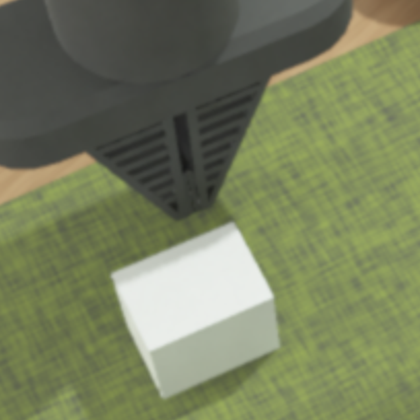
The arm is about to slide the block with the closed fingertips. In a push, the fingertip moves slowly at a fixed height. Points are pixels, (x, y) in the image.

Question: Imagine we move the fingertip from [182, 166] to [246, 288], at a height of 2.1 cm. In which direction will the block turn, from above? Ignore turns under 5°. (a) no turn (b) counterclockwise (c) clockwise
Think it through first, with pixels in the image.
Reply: In the image, it goes mostly down.
The center of mass is at [198, 311].
The push's line passes right of the center of mass.
Pushing down, right of the center of mass, turns it clockwise.
Answer: c
